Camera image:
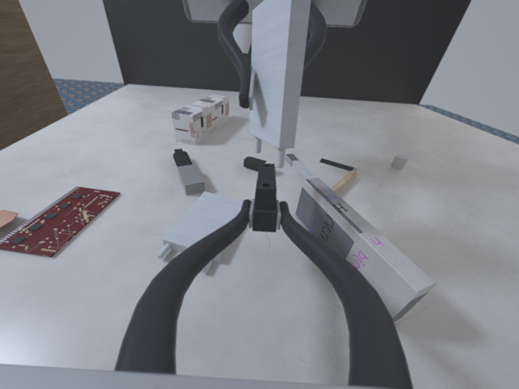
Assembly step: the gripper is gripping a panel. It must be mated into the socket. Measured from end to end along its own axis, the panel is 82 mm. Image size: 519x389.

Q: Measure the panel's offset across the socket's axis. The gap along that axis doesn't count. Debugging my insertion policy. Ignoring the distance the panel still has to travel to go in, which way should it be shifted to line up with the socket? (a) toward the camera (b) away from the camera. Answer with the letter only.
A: a
